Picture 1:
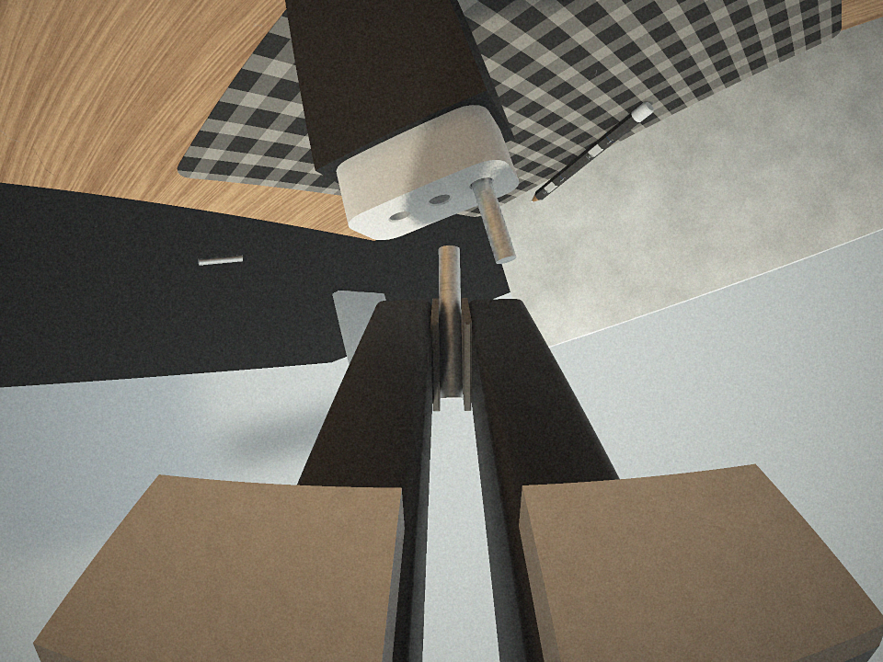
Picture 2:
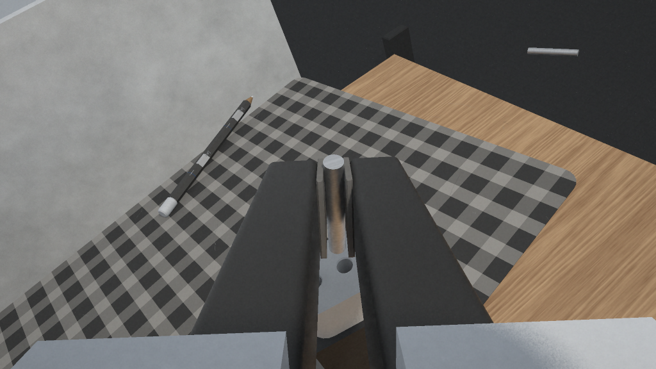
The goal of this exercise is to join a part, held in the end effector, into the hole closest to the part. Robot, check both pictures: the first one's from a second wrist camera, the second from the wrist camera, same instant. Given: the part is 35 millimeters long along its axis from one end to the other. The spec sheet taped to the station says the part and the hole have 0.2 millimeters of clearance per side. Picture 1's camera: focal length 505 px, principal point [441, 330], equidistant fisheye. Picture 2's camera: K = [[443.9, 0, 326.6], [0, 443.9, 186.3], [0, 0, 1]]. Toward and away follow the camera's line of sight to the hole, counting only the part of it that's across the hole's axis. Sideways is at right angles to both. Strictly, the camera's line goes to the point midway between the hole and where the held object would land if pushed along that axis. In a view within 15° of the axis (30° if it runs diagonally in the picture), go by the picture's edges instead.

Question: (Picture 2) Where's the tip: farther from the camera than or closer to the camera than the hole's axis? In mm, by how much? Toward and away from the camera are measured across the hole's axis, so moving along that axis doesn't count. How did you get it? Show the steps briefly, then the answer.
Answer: Picture 2: tip at [337, 246], hole at [344, 265]
Picture 1: tip at [449, 249], hole at [440, 200]
Let g be the gap along the axis, d the offset away from picture 2's camera, and s the offset to the right in picture 2
s ≈ 0.5 mm
In picture 2 it looks 5.8 mm out along the axis: 0.59 g + 0.81 d = 5.8
In picture 1 it looks 11.8 mm out along the axis: 0.92 g + 0.38 d + 0.09 s = 11.8
Solving: g = 14.0 mm, d = -3.1 mm
So: Closer, 3.1 mm
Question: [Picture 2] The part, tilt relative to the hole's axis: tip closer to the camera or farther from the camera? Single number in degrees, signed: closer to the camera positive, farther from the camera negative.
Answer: -6
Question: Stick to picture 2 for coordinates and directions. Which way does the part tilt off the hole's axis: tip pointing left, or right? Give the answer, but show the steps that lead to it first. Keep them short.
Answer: Tip at [337, 246]
30 mm back along its center line: [334, 177]
If it were straight, that would be at [304, 178]
The difference has a component of 27.2 px right
At about 4.01 px/mm, that's 27.2 / 4.01 = 6.8 mm
Its back end leans asin(6.8 / 30) = 13° that way, so its tip points left
So: Left
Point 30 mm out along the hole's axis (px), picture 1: [472, 312]
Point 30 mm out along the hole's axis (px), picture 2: [315, 207]
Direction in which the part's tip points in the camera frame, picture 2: [0.04, 0.67, 0.74]
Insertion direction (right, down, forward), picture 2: [0.29, 0.66, 0.69]
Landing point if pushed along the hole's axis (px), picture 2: [349, 271]
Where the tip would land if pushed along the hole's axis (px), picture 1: [433, 197]
